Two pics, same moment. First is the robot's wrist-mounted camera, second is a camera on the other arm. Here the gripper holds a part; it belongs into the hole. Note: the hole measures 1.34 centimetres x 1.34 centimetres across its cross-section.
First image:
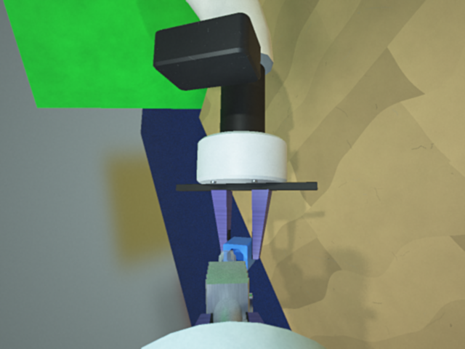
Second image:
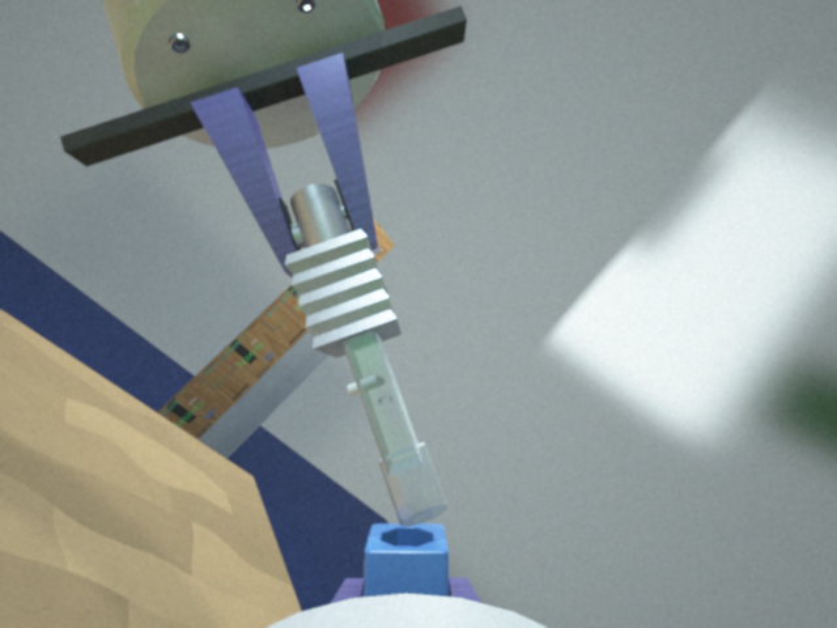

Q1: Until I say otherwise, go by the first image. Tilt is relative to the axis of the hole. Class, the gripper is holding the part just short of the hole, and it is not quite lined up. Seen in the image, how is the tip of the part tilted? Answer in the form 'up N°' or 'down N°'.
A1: up 2°

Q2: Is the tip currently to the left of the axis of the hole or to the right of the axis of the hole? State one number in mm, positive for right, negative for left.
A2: -4

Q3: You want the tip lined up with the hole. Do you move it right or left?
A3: right

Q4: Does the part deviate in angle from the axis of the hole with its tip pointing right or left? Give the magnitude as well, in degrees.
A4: left, 21 deg
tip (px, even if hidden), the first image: (227, 258)
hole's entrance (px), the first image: (235, 257)
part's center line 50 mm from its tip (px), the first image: (227, 291)
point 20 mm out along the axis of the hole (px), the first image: (225, 266)
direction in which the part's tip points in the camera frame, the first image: [-0.02, -0.04, 1.00]
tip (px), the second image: (424, 515)
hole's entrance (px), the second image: (407, 536)
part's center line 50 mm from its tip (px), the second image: (361, 334)
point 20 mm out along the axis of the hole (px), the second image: (408, 456)
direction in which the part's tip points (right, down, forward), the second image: [0.34, 0.93, -0.15]
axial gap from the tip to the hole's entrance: 5 mm
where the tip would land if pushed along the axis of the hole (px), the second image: (424, 536)
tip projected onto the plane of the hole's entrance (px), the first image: (229, 256)
